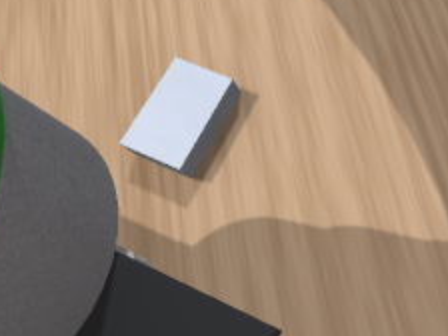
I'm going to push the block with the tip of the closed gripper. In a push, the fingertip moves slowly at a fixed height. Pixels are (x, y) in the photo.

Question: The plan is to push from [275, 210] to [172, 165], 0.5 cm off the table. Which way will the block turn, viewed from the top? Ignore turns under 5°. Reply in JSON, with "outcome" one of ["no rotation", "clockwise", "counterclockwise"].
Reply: {"outcome": "clockwise"}

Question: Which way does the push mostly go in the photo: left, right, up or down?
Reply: left
